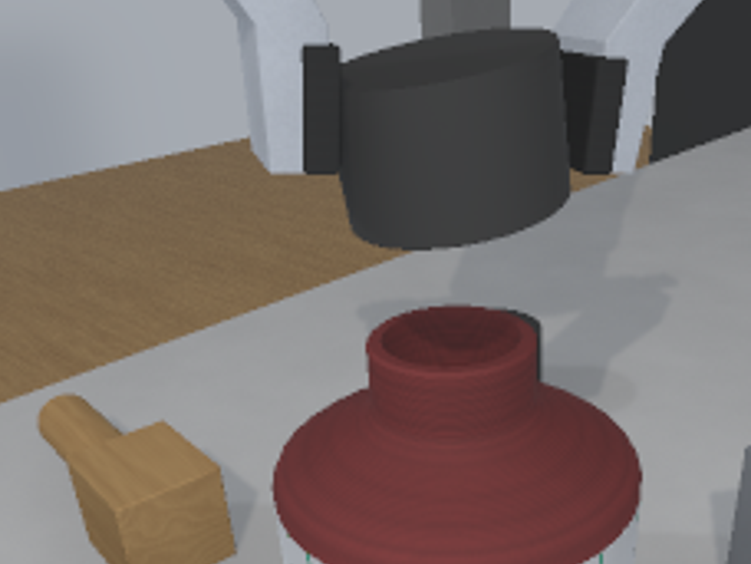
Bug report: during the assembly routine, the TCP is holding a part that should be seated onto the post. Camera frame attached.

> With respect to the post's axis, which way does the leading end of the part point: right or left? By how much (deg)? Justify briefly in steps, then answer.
Leading end at [459, 205]
20 mm back along its center line: [442, 99]
If it were straight, that would be at [456, 96]
The difference has a component of 13.6 px left
At about 5.49 px/mm, that's 13.6 / 5.49 = 2.5 mm
Its back end leans asin(2.5 / 20) = 7° that way, so its leading end points right
Answer: 7 degrees right

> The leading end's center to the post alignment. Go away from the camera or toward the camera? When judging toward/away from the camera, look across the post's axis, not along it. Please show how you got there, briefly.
Leading end at [459, 205], post at [450, 336]
Gap along the axis ≈ 30.9 mm
Pushed straight on, it lands at [462, 350]
Its miss has a component of 14.6 px toward the camera
Scale that way ≈ 1.91 px/mm
Offset = 14.6 / 1.91 = 7.6 mm
Answer: Away

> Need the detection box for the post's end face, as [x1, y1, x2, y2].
[368, 305, 533, 372]

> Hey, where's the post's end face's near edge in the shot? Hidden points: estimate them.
[451, 372]

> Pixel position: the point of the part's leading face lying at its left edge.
[351, 223]

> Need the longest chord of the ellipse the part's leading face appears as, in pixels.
222

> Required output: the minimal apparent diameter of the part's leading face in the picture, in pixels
75

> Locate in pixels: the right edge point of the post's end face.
[533, 333]

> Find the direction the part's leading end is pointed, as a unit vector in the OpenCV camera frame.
[0.17, 0.83, 0.54]

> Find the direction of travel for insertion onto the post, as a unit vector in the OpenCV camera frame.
[0.05, 0.87, 0.49]
